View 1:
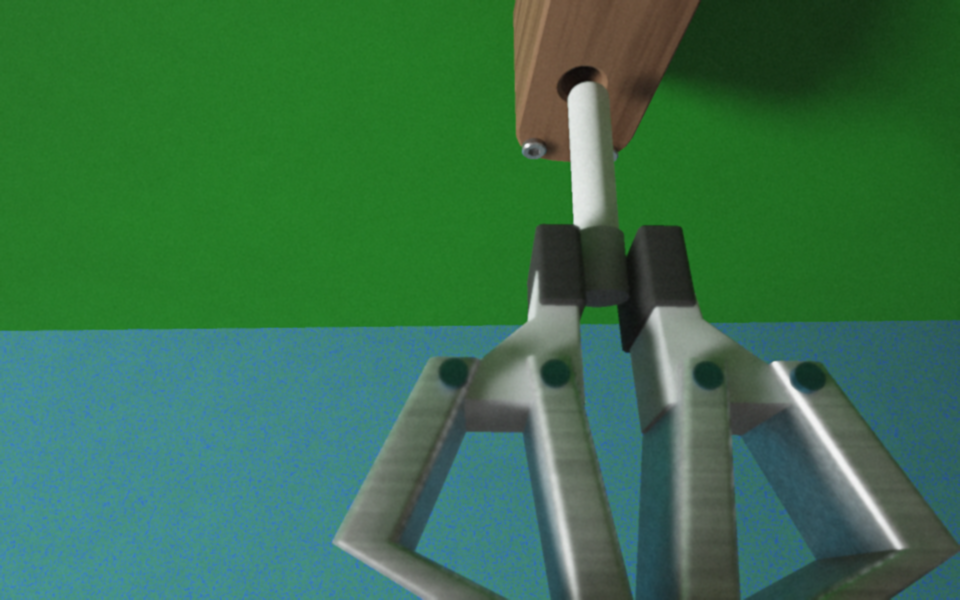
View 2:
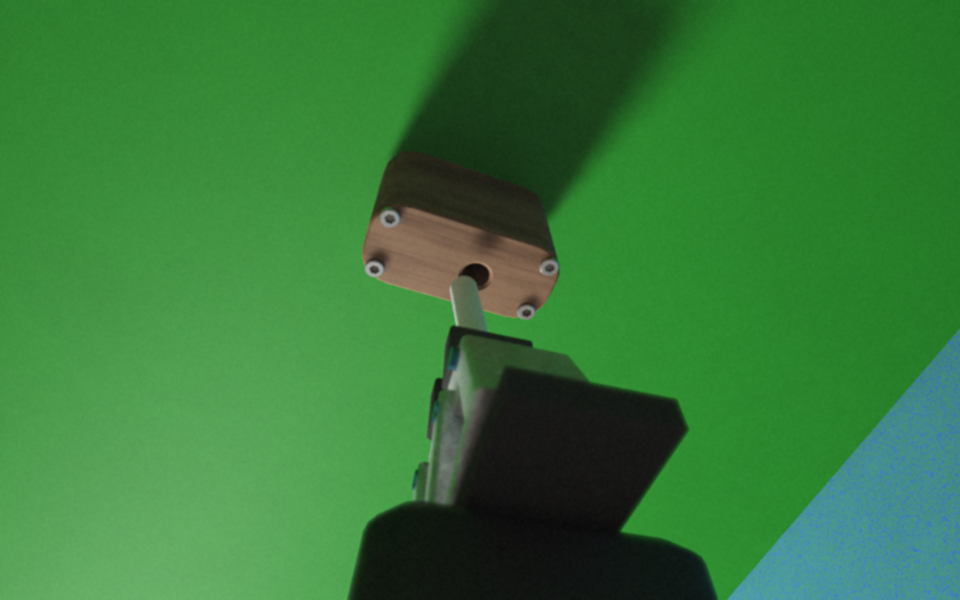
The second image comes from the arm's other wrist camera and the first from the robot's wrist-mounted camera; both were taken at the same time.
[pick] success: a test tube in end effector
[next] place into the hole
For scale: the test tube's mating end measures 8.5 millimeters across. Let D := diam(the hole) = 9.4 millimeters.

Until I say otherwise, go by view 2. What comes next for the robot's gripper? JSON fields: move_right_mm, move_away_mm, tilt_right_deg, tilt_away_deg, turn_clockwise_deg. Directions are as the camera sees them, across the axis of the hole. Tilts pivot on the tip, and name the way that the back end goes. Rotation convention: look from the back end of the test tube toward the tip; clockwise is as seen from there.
{"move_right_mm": 4.1, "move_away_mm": 1.2, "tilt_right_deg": -7, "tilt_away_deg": -2, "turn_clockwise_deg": 0}
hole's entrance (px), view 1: (582,85)
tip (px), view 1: (588,94)
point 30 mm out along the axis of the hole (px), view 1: (592,193)
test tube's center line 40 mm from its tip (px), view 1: (598,267)
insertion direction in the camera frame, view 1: [0.01, -0.89, 0.45]
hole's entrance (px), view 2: (475,276)
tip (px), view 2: (463,285)
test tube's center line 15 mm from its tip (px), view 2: (469,315)
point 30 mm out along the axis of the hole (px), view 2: (477,334)
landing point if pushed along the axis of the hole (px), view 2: (462,273)
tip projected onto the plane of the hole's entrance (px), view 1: (585,70)
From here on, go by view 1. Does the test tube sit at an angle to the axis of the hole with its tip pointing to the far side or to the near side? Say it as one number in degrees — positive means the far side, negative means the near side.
-7
